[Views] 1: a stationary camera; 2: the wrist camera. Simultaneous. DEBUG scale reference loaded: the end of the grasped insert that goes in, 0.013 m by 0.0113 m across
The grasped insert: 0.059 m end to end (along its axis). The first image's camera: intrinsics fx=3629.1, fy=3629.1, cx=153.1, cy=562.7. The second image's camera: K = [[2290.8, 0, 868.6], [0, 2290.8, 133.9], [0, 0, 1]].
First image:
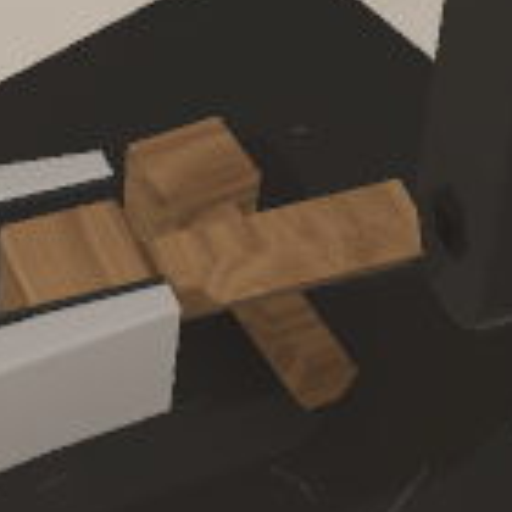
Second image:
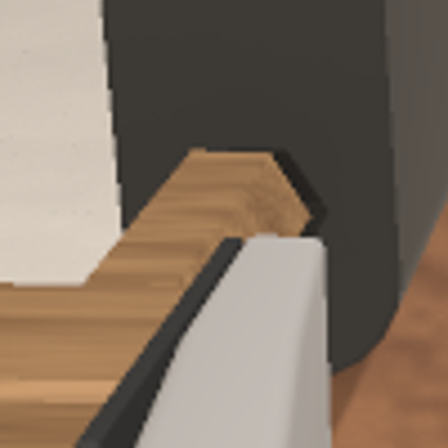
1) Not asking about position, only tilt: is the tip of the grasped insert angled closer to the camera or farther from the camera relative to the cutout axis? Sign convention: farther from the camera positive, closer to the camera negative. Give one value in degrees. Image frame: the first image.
-1
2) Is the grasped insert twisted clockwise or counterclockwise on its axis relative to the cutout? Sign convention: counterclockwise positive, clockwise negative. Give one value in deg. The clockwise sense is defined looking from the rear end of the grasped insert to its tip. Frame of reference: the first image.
-2
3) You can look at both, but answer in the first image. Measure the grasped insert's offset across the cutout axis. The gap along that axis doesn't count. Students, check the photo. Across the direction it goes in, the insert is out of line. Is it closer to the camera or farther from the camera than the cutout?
Closer
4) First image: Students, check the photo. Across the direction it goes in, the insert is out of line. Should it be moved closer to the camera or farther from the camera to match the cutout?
Farther
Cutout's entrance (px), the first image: (449,220)
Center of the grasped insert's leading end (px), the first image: (403,221)
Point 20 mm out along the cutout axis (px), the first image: (321,251)
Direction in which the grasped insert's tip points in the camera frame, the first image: [0.93, -0.25, 0.25]
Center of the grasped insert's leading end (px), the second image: (233,214)
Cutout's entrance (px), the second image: (253,212)
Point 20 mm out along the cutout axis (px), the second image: (199,289)
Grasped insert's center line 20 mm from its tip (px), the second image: (175,298)
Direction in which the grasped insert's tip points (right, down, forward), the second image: [-0.04, -0.29, 0.96]
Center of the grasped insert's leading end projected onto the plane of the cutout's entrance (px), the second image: (252,188)
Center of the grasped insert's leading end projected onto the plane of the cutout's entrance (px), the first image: (451,209)
